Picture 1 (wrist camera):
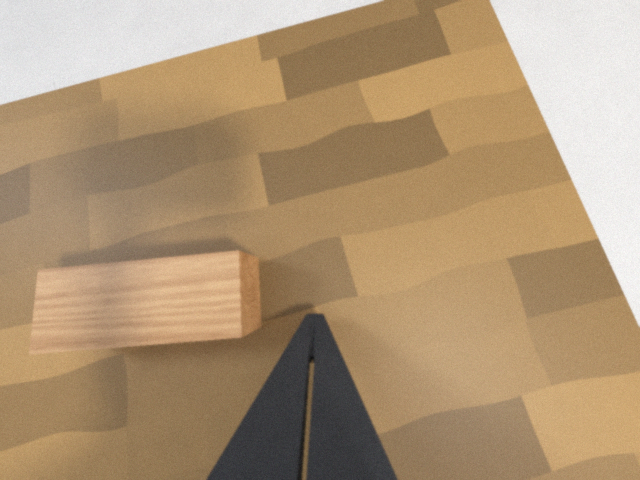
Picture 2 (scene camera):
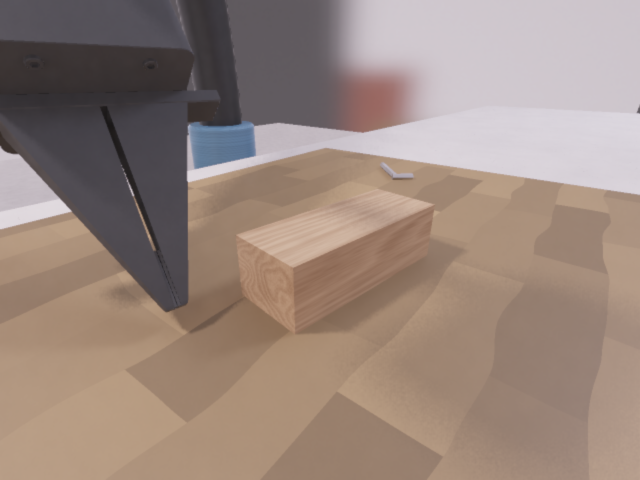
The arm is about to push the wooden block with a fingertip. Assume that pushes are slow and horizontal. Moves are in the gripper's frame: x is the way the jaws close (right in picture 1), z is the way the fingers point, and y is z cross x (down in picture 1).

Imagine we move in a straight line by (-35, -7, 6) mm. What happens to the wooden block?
It slides along with almost no turn.

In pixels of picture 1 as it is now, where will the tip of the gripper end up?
(242, 296)

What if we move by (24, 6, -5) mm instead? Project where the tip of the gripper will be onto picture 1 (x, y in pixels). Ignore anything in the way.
(367, 333)

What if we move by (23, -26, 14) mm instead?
(365, 252)

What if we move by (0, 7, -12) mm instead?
(314, 349)
